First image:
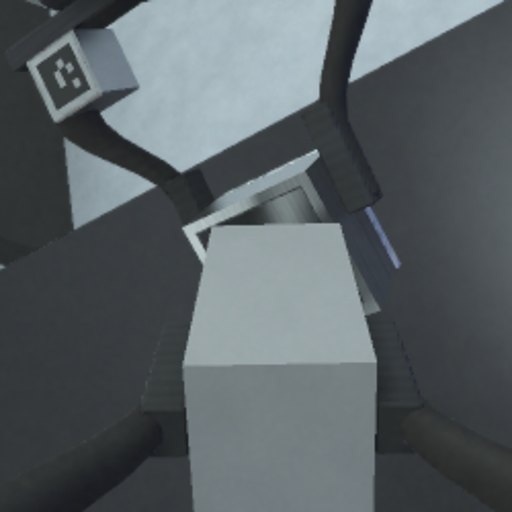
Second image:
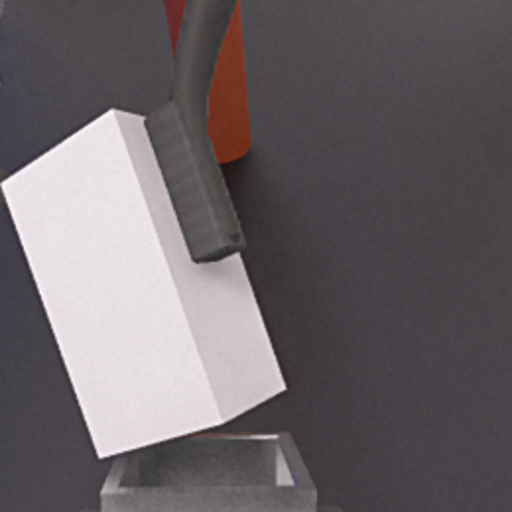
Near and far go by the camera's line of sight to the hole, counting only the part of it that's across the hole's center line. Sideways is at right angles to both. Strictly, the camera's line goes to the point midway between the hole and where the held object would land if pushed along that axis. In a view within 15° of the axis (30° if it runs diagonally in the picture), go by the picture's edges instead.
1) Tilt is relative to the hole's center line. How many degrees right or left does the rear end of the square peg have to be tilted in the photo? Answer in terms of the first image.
16.2° left.
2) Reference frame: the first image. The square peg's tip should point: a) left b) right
b
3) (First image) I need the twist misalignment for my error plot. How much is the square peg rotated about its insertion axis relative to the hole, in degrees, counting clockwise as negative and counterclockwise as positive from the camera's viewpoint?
-28.7°
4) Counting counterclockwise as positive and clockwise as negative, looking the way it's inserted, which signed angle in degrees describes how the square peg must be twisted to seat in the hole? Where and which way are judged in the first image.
28.7°
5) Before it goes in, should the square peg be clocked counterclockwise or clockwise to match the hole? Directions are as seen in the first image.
counterclockwise
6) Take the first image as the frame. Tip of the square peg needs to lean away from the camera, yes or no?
No
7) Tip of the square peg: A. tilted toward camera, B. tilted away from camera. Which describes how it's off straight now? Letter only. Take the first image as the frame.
B
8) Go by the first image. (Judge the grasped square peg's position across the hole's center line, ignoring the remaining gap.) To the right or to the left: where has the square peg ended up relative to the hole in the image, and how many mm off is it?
To the right, 2 mm
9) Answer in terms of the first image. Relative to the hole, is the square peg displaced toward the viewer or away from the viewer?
Toward the viewer
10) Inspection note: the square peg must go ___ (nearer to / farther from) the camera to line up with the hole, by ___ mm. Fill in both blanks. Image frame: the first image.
Farther from, 1 mm
